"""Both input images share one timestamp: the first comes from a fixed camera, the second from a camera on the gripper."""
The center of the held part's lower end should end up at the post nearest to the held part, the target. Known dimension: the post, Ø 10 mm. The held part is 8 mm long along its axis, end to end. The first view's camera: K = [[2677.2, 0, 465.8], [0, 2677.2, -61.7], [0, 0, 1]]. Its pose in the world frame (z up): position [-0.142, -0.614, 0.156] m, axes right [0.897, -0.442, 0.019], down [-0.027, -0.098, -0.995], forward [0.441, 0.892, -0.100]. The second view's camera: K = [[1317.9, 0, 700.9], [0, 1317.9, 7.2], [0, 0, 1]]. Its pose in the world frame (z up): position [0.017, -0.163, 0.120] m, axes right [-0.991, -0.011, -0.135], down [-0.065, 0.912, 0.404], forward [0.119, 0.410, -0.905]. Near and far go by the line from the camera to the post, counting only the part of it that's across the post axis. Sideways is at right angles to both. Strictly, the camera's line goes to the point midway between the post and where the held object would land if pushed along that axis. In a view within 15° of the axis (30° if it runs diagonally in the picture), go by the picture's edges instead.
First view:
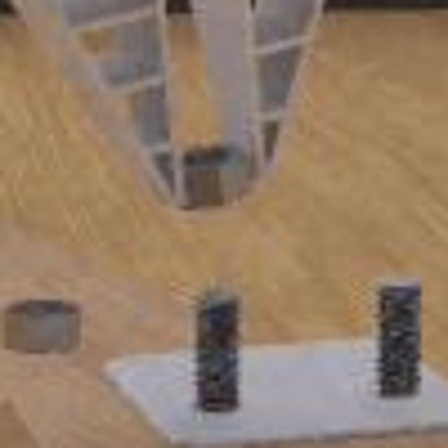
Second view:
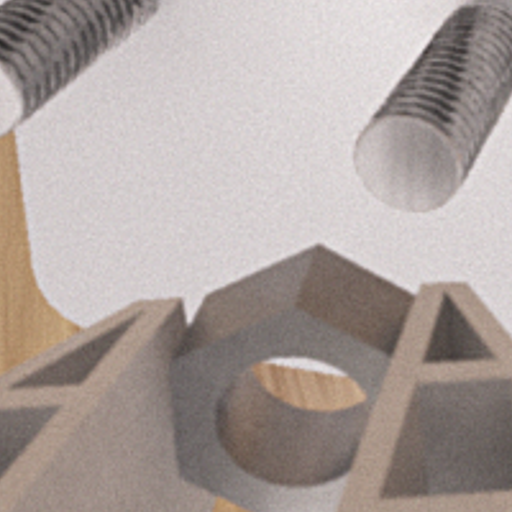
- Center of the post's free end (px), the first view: (217, 291)
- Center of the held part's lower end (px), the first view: (211, 196)
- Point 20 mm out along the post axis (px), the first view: (218, 196)
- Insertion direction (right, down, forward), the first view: [-0.02, 0.99, 0.10]
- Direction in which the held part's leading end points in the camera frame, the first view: [0.13, 0.96, 0.25]
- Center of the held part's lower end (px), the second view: (320, 350)
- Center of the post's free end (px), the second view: (406, 166)
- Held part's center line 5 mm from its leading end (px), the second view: (306, 392)
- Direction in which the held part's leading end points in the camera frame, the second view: [-0.07, -0.34, 0.94]
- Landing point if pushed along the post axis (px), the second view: (408, 208)
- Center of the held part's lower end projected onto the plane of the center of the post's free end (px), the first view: (210, 287)
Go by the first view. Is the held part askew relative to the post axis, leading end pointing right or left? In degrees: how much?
9.3° right
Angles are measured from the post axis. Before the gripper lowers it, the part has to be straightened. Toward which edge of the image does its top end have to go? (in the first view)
Right
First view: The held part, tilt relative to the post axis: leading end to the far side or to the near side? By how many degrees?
8.3° to the far side
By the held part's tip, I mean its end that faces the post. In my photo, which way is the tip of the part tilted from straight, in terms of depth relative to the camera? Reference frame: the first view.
Away from the camera
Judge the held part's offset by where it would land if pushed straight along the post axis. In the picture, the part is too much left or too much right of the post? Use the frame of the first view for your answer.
Too much left
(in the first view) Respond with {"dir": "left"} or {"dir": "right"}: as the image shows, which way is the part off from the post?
{"dir": "left"}
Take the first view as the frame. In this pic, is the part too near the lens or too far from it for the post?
Too far
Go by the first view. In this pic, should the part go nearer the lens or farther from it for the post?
Nearer
